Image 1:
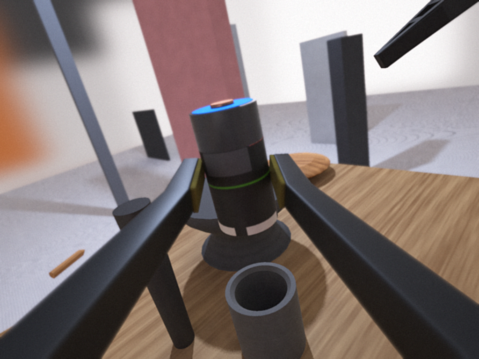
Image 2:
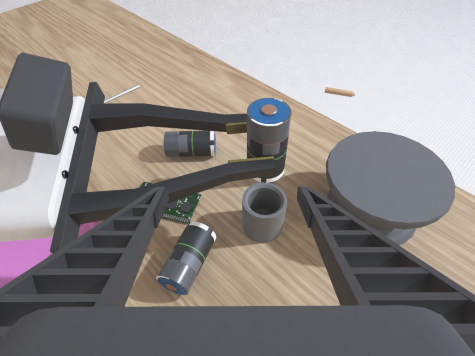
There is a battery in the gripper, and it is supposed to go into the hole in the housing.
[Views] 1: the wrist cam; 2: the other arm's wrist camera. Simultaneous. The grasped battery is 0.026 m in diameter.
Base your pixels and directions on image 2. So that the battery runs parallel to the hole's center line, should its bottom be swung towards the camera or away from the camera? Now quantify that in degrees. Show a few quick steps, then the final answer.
Bottom at [265, 168]
50 mm back along its center line: [269, 110]
If it were straight, that would be at [269, 110]
The difference has a component of 0.2 px towards the camera
At about 1.08 px/mm, that's 0.2 / 1.08 = 0.2 mm
Its top leans asin(0.2 / 50) = 0° that way
=> 0°

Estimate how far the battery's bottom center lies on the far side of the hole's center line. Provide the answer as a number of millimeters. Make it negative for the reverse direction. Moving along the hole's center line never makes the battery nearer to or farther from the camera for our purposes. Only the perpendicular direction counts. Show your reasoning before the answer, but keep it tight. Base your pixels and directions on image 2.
Image 2: bottom at [265, 168], hole at [264, 199]
Image 1: bottom at [248, 219], hole at [259, 286]
Let g be the gap along the axis, d the offset away from image 2's camera, and s the offset to the right in image 2
s ≈ -1.3 mm
In image 2 it looks 21.4 mm out along the axis: 0.6 g + 0.8 d = 21.4
In image 1 it looks 2.0 mm across the axis (right is positive): -0.97 d + 0.25 s = 2.0
Solving: g = 38.9 mm, d = -2.4 mm
=> -2.4

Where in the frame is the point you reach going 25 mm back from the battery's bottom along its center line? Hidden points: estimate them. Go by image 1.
[236, 167]

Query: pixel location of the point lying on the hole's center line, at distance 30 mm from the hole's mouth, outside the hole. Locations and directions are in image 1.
[247, 235]

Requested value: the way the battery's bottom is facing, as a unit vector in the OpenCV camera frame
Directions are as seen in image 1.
[0.21, 0.91, 0.36]

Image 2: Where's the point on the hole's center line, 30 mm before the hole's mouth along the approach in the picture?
[266, 174]

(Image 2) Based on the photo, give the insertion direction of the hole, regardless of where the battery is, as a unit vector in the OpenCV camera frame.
[0.01, 0.65, 0.76]

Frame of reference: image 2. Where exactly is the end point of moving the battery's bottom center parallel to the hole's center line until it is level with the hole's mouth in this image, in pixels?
[262, 201]

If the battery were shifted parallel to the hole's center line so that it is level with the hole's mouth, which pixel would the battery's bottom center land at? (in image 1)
[264, 287]
